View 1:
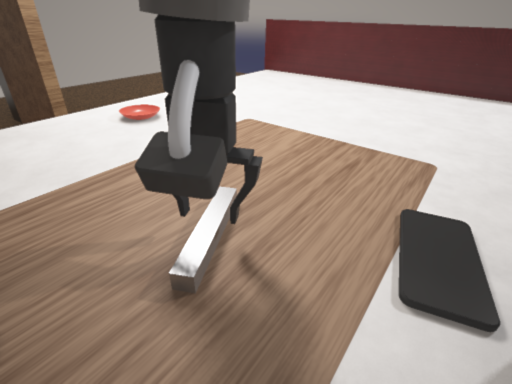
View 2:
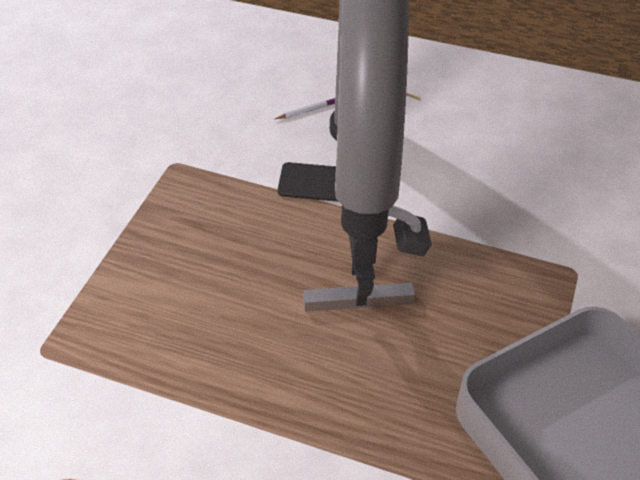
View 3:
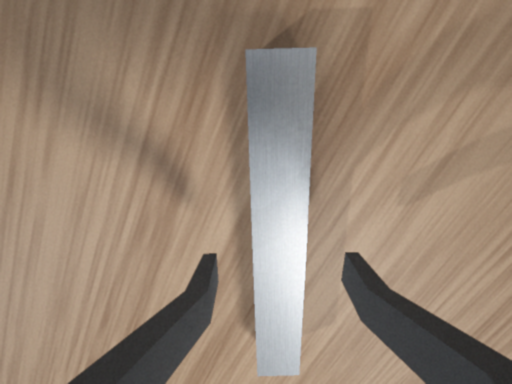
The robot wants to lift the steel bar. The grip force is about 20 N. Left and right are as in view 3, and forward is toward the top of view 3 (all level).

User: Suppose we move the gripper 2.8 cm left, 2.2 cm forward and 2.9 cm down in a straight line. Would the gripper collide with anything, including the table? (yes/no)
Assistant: yes
